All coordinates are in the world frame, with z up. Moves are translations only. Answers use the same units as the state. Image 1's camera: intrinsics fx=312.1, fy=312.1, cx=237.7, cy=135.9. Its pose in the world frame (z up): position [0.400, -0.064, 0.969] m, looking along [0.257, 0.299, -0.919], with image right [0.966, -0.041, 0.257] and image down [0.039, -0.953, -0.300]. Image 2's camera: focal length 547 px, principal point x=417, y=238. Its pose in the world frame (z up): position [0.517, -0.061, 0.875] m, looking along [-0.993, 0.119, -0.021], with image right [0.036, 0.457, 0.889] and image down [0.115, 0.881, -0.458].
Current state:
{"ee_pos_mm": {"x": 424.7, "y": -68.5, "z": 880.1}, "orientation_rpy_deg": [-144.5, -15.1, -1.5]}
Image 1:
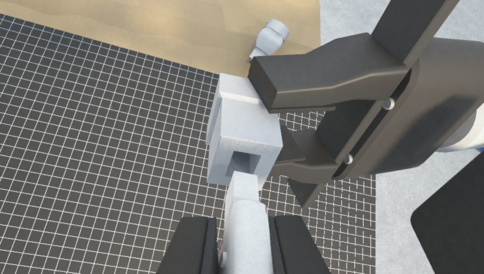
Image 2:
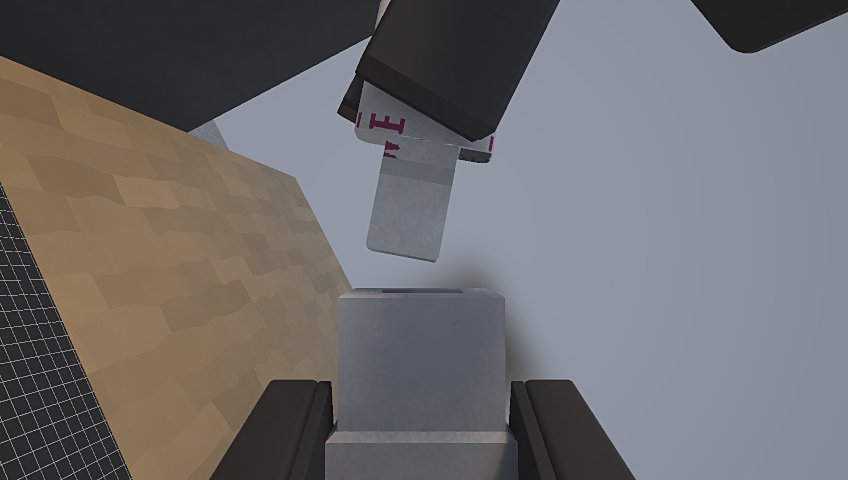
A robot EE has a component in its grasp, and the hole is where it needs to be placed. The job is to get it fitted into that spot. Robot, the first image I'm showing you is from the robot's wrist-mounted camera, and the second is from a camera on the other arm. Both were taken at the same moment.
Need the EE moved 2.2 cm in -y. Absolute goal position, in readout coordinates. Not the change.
{"x": 424.7, "y": -90.5, "z": 880.1}
